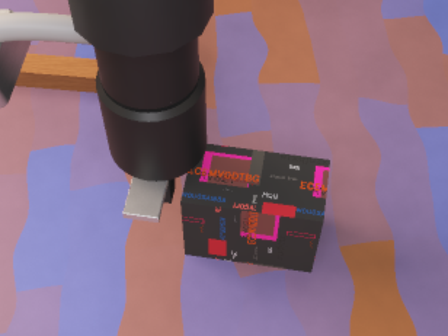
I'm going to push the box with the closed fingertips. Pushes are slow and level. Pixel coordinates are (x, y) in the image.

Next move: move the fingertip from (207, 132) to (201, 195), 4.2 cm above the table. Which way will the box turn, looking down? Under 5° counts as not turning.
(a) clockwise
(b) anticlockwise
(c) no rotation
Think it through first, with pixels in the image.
In the image, it goes mostly down.
The center of mass is at (254, 209). Projected to the push's height, it's at (254, 204).
The push's line passes left of the center of mass.
Pushing down, left of the center of mass, turns it counterclockwise.
Answer: b
